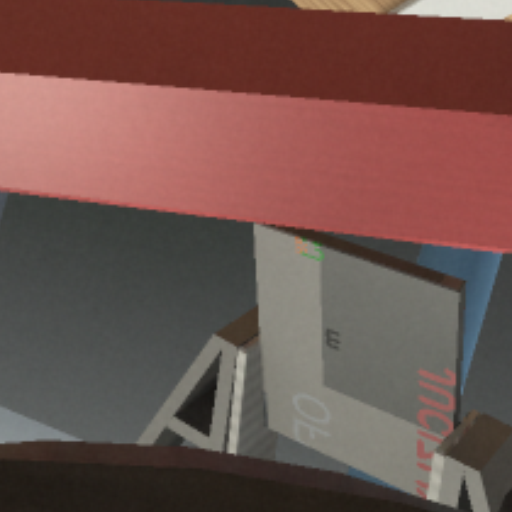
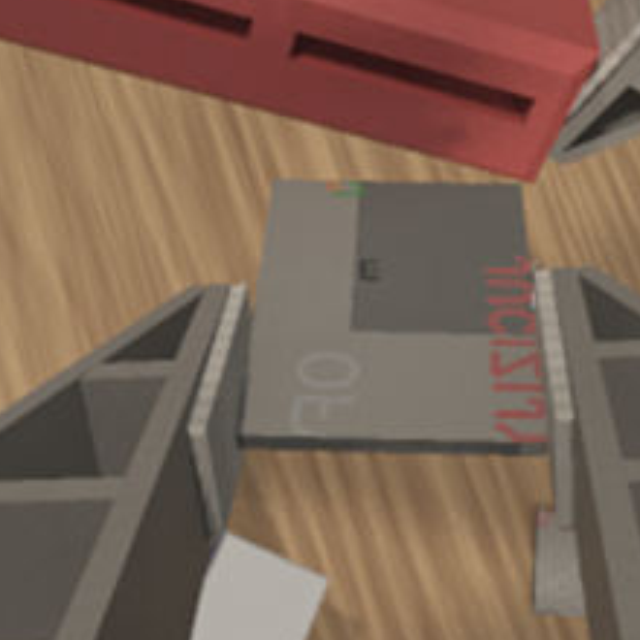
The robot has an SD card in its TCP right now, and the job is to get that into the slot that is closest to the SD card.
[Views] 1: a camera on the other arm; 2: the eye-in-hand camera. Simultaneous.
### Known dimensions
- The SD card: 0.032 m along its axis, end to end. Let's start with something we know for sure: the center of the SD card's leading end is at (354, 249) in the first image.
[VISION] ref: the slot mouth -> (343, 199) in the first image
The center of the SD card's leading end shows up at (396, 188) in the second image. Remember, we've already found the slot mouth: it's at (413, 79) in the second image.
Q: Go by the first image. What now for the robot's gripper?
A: Roll the SD card 17° clockwise, as seen from its back end. Move the SD card 0.001 m left and 0.006 m to the near side. Then slide it straight in.
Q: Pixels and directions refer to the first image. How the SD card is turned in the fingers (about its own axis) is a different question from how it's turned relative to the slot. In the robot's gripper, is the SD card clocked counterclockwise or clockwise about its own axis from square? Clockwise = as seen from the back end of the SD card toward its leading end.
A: clockwise
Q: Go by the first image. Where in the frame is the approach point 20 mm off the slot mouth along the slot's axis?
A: (345, 351)
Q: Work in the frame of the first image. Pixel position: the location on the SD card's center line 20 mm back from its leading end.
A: (355, 387)
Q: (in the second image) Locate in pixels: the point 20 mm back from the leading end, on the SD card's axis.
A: (393, 335)
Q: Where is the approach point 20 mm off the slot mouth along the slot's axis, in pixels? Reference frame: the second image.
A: (412, 204)
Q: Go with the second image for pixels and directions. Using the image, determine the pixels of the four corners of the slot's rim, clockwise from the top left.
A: (296, 31), (536, 99), (524, 125), (287, 59)
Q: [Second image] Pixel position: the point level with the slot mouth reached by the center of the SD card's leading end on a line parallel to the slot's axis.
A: (398, 124)
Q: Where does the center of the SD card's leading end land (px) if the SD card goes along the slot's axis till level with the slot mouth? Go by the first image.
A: (353, 166)
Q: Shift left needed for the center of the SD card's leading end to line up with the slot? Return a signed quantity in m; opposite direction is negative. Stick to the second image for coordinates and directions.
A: -0.001
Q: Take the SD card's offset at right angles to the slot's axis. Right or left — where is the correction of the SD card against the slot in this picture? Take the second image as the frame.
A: Right
